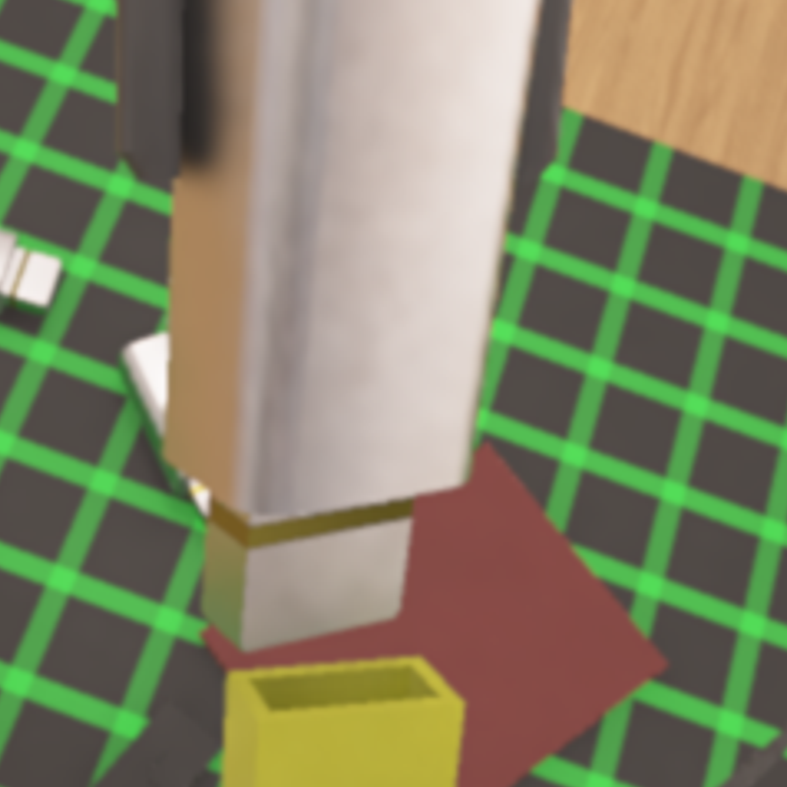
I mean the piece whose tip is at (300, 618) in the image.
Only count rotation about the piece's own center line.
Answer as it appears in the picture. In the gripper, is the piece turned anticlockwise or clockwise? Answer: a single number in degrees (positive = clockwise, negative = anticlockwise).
-18
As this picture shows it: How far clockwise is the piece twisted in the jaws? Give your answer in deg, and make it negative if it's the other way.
-18
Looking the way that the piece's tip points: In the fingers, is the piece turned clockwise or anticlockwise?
anticlockwise
